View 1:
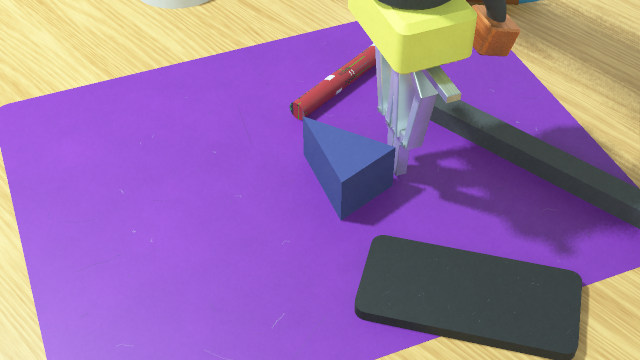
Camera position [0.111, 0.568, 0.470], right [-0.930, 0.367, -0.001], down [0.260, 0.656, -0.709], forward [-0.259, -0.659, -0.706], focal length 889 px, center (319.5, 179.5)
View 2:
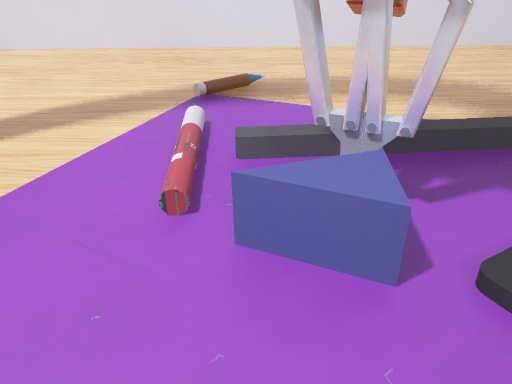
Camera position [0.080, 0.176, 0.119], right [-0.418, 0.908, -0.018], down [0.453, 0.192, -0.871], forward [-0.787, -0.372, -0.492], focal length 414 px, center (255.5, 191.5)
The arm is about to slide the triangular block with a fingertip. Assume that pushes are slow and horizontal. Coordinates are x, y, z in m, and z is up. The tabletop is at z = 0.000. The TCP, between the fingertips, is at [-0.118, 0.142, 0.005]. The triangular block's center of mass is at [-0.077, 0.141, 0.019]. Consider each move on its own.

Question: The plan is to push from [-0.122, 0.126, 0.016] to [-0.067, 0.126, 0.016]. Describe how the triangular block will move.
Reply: It slides, and turns counterclockwise by about 30° (seen from above).

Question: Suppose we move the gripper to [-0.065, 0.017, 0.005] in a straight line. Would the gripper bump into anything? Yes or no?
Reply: Yes

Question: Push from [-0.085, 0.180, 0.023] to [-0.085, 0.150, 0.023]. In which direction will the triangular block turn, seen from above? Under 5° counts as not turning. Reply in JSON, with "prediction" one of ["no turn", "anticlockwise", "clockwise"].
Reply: {"prediction": "anticlockwise"}

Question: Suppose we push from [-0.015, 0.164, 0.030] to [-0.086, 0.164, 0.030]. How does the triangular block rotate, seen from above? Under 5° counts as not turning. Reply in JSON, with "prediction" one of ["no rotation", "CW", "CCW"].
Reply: {"prediction": "CCW"}

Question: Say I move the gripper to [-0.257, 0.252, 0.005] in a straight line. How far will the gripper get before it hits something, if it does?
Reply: About 0.145 m

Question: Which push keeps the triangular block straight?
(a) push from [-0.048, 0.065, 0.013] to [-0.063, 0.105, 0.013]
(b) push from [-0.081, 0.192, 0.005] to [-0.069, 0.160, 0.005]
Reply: (a)

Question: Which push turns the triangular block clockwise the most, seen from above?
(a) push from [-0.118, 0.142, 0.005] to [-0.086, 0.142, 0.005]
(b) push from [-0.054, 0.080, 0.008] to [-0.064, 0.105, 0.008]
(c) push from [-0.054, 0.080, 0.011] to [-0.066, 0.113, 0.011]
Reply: (a)

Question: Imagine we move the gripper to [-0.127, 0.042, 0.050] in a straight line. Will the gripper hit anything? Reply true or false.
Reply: false
